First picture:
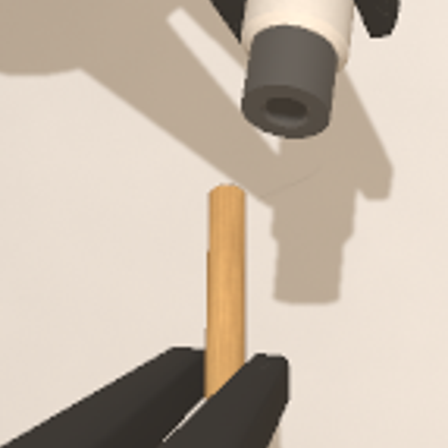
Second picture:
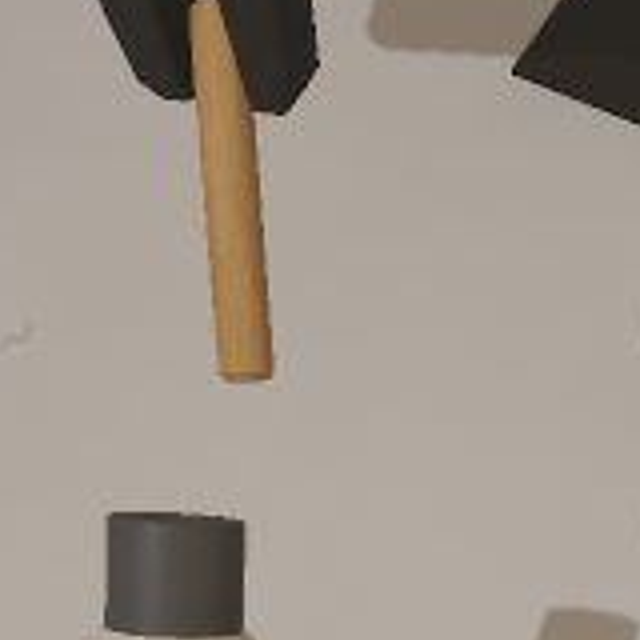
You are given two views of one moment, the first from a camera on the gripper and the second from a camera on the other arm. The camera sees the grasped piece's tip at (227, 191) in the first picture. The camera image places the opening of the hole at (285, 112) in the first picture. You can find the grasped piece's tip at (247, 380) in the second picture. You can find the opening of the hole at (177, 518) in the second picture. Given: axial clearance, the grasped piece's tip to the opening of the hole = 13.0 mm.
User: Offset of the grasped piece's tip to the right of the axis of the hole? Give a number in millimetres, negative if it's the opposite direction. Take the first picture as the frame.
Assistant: -6.0
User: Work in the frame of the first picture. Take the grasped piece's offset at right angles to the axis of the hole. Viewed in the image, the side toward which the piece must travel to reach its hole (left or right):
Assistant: Right
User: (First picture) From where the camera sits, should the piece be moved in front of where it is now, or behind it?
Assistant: in front
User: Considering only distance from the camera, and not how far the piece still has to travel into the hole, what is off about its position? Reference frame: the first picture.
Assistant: It is too far from the camera
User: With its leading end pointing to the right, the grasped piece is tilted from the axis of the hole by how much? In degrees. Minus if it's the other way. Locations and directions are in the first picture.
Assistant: -7.0
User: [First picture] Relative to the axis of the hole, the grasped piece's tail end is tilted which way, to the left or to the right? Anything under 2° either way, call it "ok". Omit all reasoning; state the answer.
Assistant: right
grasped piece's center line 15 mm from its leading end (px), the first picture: (226, 289)
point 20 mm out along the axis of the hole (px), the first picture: (267, 236)
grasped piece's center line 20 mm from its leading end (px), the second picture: (228, 149)
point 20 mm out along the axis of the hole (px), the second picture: (183, 295)
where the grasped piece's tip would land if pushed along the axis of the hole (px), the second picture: (242, 524)
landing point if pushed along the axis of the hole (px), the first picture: (240, 113)
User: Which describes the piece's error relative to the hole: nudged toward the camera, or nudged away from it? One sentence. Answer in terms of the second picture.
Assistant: It's nudged toward the camera.
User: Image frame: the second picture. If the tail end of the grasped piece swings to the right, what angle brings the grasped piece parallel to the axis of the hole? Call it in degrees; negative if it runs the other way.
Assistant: 6.3
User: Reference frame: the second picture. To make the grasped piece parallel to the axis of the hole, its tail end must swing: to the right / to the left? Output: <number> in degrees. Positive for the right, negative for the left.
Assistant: 6.3
